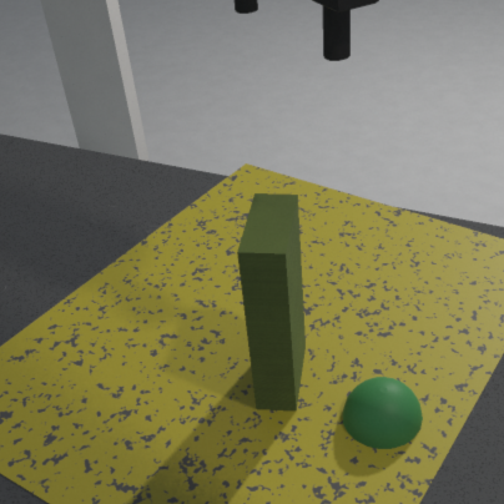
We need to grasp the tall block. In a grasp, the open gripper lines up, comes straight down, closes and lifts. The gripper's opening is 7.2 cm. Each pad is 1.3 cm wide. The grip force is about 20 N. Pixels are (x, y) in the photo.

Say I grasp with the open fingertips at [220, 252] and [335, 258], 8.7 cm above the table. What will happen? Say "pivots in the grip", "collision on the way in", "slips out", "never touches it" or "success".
success
